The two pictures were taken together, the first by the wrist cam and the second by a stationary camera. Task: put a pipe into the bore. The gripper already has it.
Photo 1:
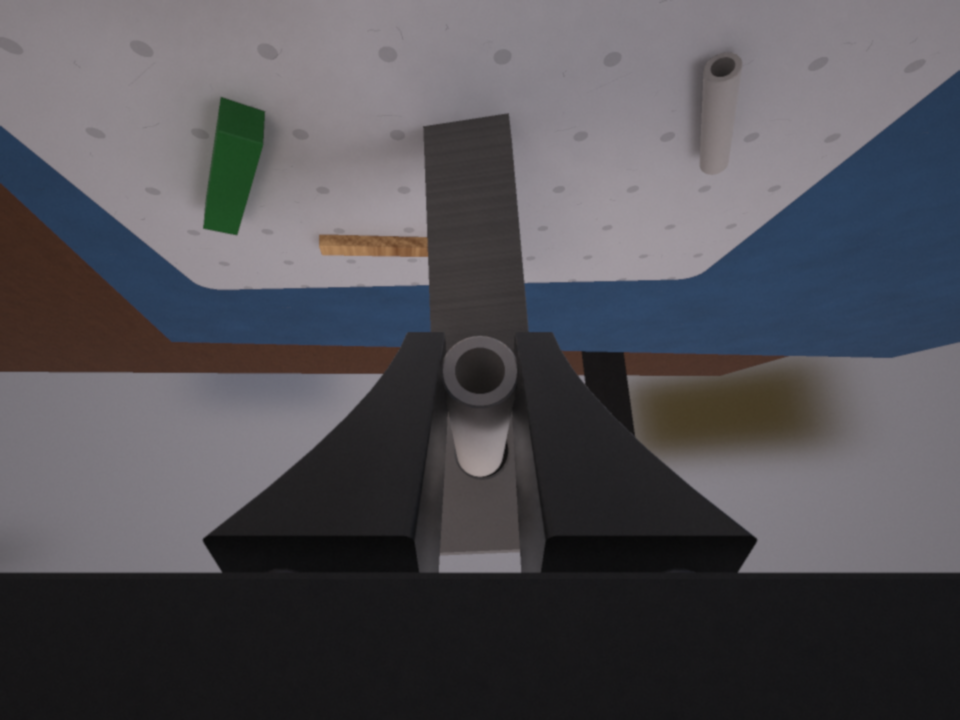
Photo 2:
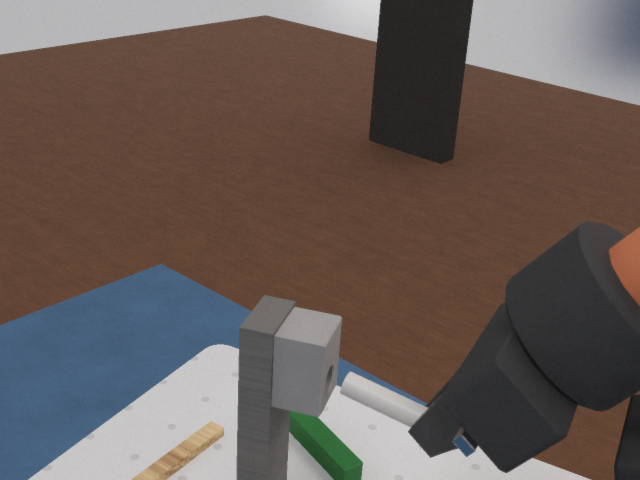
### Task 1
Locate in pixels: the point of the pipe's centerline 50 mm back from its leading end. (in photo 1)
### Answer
(480,393)

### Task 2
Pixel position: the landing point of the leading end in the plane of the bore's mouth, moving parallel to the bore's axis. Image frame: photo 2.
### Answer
(329,379)

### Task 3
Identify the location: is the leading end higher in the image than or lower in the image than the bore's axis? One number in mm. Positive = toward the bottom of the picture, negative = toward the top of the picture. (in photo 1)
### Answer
1.2

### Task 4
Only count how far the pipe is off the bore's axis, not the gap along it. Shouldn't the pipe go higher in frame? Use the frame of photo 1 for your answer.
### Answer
Yes

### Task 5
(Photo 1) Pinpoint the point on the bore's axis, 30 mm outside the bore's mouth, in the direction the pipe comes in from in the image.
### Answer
(464,444)

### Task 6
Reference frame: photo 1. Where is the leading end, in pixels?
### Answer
(480,453)

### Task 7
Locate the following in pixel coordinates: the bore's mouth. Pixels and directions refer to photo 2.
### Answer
(329,380)

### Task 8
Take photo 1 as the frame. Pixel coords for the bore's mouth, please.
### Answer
(482,450)

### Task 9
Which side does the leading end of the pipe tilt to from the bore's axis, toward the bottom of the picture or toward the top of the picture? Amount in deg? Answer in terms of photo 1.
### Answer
Down, 10.0 degrees

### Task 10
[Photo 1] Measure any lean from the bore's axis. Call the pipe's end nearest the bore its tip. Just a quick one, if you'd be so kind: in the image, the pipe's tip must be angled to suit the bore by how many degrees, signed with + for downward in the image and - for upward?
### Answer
-10.0°

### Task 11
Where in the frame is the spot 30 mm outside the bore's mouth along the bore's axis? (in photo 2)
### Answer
(385,392)

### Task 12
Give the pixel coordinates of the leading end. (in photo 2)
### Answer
(345,382)

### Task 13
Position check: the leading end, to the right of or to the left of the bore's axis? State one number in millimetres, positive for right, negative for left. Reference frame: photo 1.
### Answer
0.6

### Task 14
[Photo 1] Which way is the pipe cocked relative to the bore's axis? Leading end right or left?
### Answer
Left

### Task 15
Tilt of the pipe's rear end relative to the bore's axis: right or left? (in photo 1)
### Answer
Right

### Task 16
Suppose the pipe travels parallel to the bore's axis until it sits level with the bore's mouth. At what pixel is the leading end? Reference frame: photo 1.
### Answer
(484,454)

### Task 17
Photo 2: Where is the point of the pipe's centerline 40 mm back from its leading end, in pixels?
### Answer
(415,416)

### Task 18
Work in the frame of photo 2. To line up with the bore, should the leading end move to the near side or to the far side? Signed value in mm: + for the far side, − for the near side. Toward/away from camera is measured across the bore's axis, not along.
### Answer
1.2

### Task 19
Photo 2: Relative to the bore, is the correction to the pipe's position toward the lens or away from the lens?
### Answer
Away from the lens
